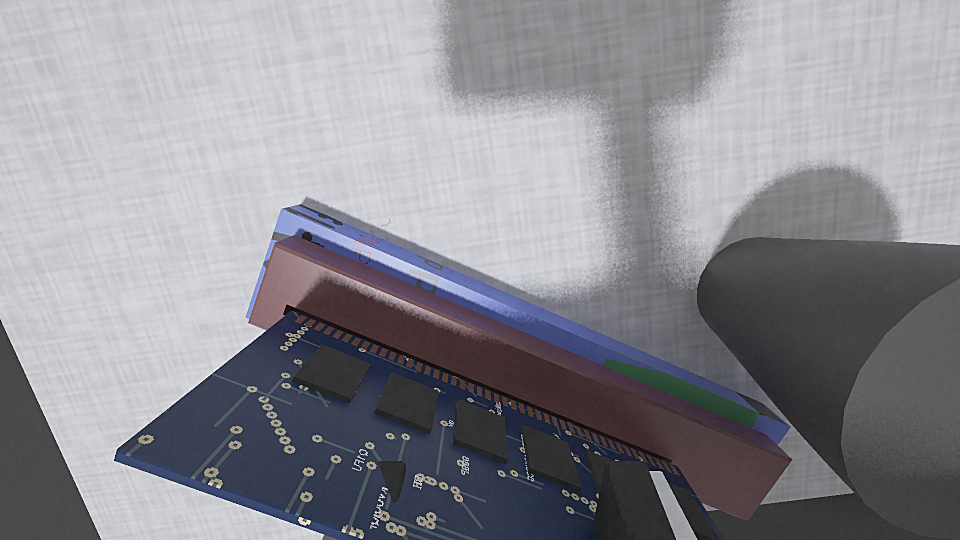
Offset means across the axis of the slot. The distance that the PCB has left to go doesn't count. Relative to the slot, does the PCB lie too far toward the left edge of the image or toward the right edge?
It lies too far toward the right edge.
